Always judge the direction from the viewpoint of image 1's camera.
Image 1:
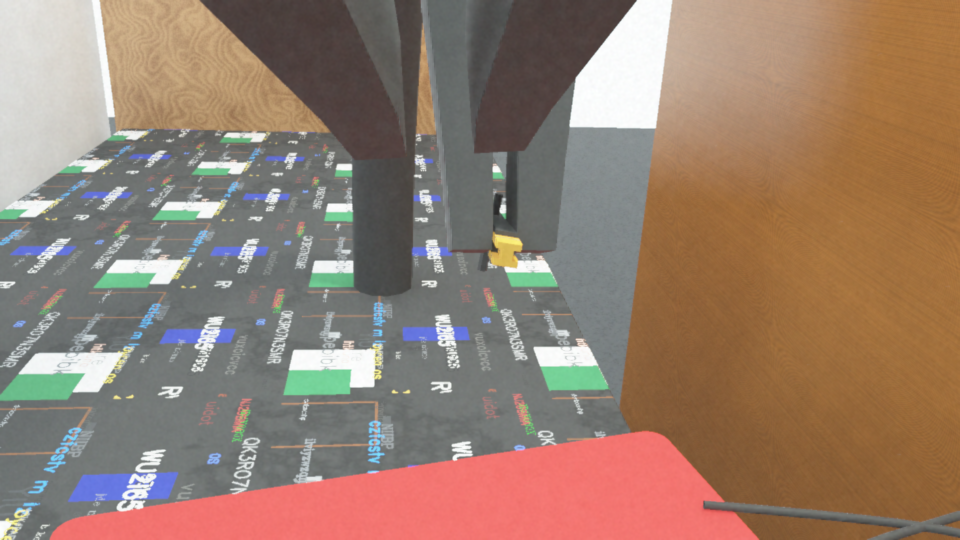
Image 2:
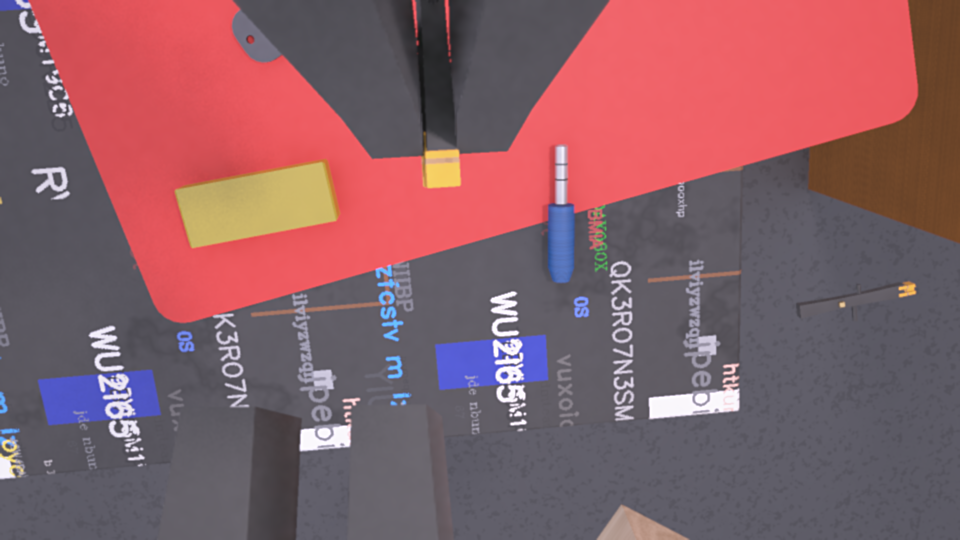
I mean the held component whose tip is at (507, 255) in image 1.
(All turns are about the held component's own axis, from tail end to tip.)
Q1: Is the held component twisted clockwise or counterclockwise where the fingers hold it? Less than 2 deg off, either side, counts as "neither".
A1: Clockwise

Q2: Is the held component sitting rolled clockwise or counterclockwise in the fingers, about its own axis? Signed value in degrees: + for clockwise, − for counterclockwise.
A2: 9.0
